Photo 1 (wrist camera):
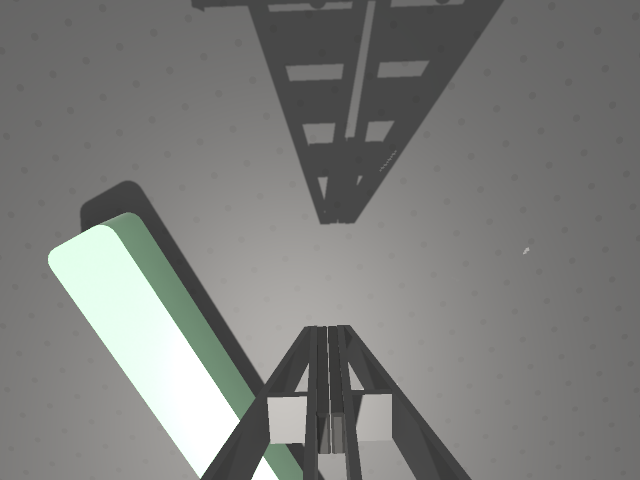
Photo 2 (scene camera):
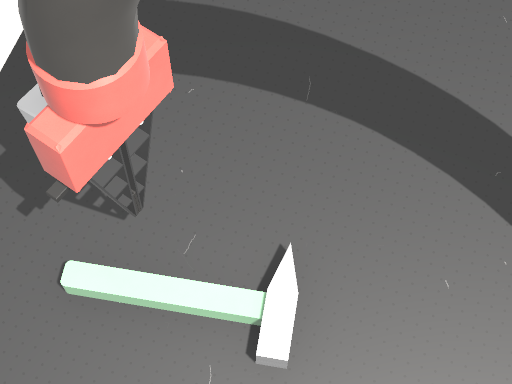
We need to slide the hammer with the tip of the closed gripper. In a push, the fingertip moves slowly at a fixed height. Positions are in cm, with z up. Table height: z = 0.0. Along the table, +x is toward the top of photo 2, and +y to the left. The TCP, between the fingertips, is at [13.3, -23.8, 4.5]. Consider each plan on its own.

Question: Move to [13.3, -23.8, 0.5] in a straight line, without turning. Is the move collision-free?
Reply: Yes

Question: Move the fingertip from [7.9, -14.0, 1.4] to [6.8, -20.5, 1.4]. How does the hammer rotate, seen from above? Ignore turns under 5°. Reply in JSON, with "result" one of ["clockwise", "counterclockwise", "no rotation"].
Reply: {"result": "no rotation"}

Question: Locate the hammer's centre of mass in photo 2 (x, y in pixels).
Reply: [267, 312]

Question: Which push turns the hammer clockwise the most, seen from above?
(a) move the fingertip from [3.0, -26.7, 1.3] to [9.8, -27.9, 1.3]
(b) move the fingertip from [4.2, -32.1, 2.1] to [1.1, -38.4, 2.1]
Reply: (a)

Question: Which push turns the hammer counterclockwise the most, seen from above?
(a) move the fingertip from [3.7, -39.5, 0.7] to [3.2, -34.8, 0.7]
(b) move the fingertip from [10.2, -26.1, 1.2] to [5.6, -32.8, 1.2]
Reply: (b)

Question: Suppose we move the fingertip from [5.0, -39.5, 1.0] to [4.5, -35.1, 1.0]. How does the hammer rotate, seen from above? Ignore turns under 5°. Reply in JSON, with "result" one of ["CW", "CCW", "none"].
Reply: {"result": "CW"}

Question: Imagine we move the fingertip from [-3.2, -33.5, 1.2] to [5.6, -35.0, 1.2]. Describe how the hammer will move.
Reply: It slides along with almost no turn.

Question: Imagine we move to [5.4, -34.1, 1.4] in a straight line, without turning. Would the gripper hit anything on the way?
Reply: Yes
